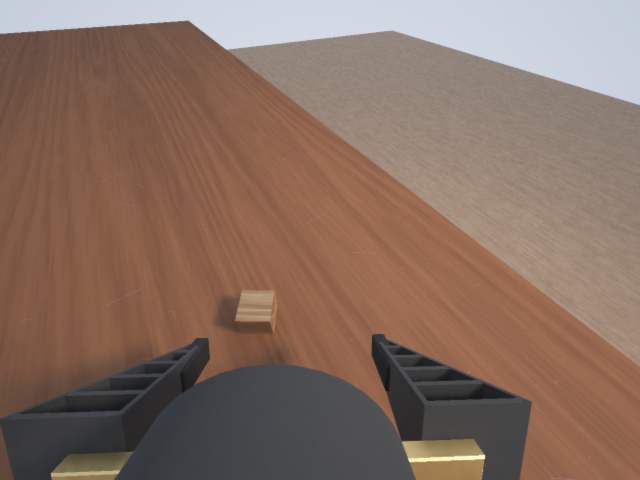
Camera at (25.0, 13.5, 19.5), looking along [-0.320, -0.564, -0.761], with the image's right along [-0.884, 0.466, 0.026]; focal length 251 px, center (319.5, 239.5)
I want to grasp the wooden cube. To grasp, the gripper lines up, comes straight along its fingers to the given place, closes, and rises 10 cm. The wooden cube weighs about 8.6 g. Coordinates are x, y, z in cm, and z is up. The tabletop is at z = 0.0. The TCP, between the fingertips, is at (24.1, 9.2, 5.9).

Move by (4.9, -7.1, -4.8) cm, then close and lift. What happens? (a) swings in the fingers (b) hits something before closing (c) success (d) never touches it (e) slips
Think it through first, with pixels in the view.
Open fingertips: (142, 312) and (254, 310)
Their height above the table: 1.2 cm
Way in: a finger hits the wooden cube at (257, 321).
Answer: b

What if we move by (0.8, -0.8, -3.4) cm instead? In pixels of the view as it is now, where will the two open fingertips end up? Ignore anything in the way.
(211, 360) and (344, 357)

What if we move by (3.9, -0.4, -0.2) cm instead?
(125, 381) and (301, 376)

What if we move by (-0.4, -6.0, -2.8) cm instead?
(208, 283) and (322, 281)

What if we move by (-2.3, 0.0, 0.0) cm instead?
(253, 327) and (405, 324)
